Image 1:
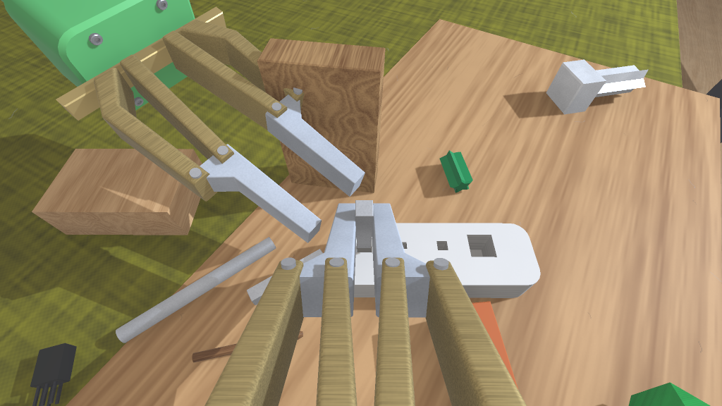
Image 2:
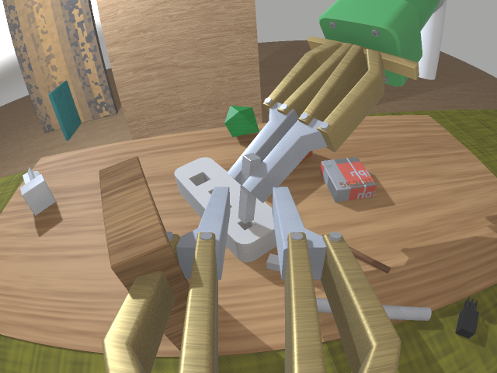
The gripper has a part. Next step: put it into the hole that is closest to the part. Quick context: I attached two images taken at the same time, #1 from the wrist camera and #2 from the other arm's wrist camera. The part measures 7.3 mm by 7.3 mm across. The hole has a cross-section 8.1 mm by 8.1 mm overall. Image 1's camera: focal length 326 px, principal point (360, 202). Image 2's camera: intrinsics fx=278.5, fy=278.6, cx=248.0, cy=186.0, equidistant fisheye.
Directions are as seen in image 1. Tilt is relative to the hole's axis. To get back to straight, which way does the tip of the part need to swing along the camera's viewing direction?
Toward the camera
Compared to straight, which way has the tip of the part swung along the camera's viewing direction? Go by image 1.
Away from the camera
